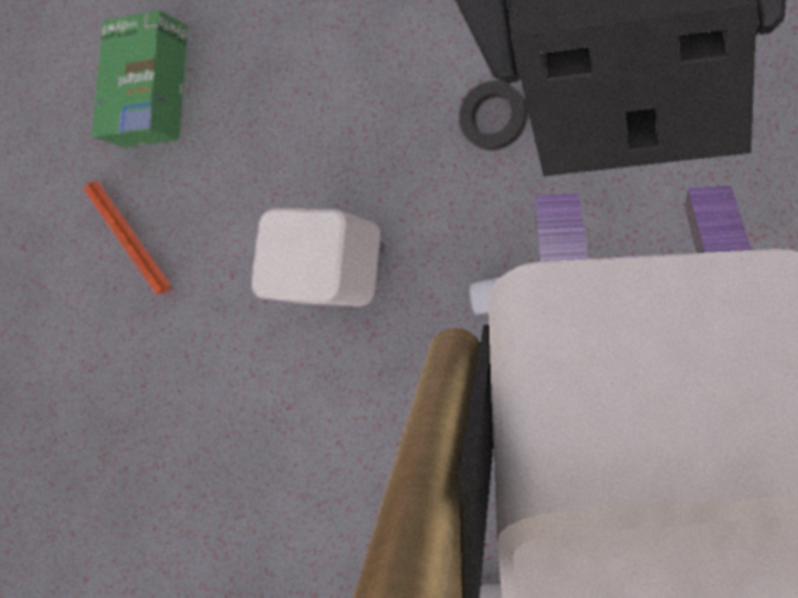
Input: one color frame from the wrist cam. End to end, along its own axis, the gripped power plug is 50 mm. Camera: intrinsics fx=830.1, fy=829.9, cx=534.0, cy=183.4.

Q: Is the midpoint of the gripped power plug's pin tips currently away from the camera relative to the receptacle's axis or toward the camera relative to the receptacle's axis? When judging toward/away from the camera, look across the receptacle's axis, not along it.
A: away

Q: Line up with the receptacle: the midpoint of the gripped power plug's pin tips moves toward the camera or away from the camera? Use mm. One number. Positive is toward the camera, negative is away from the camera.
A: 4.6

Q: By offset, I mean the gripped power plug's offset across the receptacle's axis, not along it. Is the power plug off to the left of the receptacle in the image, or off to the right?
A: It's off to the left.

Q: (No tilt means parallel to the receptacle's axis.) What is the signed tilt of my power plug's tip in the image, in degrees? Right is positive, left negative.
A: -4°

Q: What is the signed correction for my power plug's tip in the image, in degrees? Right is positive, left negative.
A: 4°

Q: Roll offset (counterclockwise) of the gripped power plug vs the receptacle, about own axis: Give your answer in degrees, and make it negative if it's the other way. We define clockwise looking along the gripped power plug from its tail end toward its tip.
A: -9

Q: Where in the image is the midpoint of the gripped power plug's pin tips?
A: [626, 239]

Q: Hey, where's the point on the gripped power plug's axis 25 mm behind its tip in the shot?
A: [653, 384]

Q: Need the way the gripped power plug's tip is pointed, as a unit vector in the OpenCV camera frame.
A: [-0.07, -0.72, 0.69]

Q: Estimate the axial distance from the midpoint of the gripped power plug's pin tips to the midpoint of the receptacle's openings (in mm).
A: 26.1

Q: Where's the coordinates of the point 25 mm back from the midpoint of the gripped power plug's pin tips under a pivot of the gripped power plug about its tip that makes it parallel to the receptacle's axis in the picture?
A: [640, 387]

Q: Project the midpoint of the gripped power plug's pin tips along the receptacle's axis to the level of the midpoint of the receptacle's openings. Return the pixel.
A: [615, 121]

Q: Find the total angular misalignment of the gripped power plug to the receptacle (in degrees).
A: 4
